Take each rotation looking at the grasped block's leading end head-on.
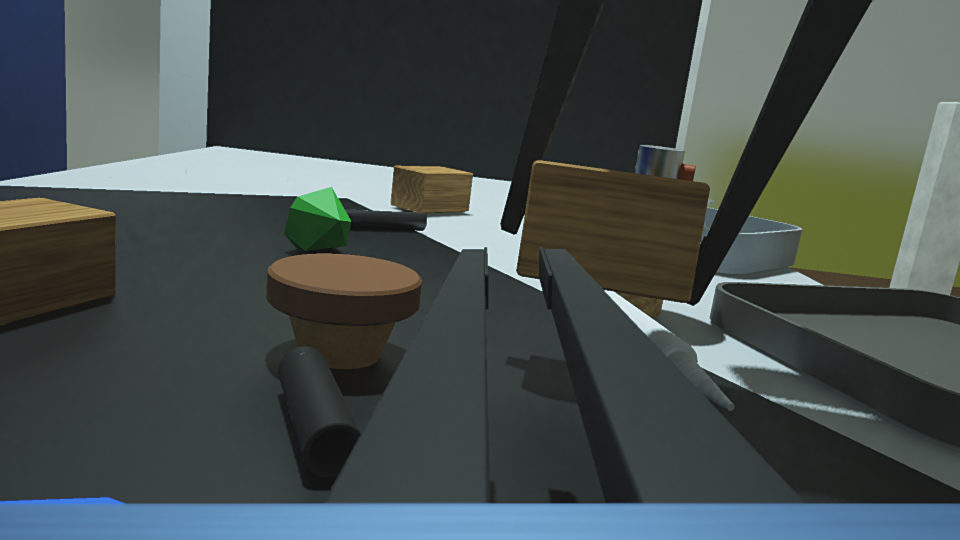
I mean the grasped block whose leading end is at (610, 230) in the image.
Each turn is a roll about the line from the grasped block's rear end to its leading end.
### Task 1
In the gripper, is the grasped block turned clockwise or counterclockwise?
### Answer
counterclockwise
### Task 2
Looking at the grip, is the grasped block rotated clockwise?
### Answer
no
